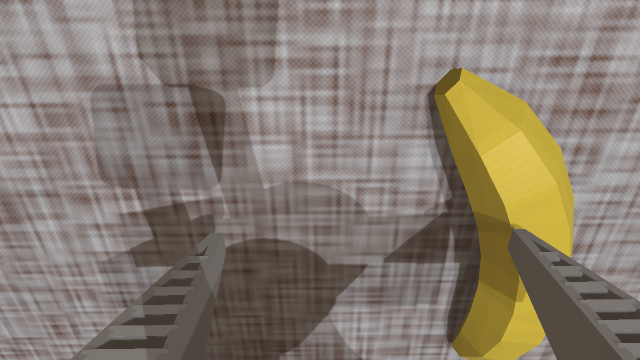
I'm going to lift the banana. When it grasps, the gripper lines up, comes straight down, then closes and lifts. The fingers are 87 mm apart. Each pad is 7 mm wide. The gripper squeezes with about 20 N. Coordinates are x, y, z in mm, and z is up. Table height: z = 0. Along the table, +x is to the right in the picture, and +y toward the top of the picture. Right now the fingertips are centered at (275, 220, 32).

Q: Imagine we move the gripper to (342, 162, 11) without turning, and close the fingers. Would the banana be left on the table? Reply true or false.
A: false
